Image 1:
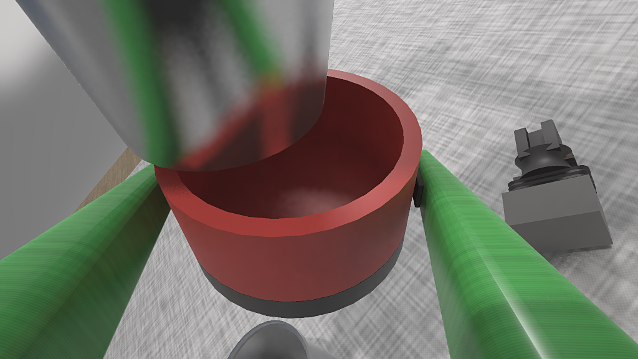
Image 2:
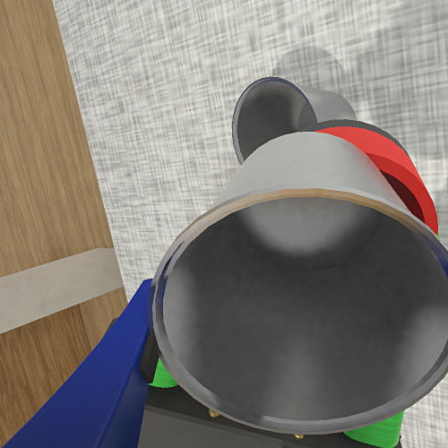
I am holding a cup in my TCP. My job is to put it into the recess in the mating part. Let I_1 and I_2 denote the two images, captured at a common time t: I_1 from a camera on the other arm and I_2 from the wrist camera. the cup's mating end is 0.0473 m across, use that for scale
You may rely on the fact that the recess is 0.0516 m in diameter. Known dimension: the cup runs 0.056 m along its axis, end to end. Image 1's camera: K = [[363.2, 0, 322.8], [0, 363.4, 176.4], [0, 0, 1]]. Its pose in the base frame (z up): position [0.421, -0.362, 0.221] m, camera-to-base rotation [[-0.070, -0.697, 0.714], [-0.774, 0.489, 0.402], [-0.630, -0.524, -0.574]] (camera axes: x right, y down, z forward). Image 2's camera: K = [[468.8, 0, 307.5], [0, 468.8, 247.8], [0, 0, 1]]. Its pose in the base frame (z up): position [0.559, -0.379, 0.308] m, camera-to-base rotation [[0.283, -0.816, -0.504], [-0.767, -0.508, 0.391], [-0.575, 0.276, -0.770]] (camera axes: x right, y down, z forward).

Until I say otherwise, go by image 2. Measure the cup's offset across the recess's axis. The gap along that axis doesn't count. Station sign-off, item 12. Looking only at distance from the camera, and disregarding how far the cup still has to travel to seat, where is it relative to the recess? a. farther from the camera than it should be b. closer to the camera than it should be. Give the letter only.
b
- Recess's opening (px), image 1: [289, 130]
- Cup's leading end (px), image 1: [225, 103]
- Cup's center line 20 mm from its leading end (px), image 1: [202, 18]
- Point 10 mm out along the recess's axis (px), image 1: [284, 92]
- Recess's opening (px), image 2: [345, 239]
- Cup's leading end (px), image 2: [308, 208]
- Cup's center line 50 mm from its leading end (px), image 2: [307, 315]
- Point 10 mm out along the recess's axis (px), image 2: [347, 256]
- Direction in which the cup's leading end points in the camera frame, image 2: [0.00, -0.53, 0.85]
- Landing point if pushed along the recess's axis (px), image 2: [308, 204]
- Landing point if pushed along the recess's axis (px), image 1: [228, 112]
